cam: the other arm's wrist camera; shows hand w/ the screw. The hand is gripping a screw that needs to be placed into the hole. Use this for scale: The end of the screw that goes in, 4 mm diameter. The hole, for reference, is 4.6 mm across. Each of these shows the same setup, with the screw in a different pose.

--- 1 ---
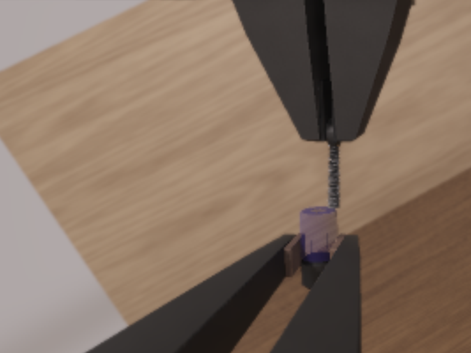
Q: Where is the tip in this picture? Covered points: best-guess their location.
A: [333, 207]
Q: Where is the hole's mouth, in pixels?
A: [318, 210]
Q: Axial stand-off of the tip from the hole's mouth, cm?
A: 0.1 cm

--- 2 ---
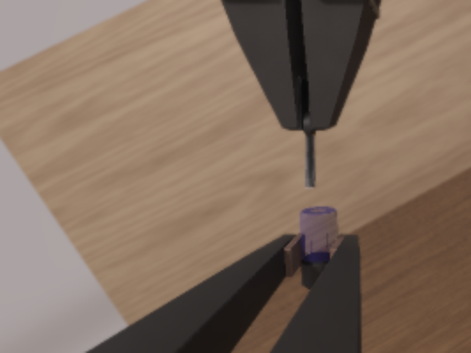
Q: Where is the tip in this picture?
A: [310, 187]
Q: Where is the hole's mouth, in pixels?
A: [318, 210]
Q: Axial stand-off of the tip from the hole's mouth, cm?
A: 0.2 cm

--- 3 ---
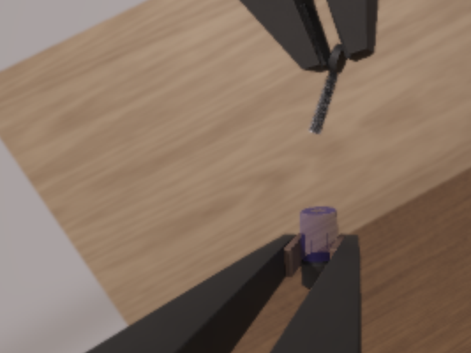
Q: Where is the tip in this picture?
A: [314, 132]
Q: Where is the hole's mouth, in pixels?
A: [318, 210]
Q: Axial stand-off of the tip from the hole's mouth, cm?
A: 2.4 cm
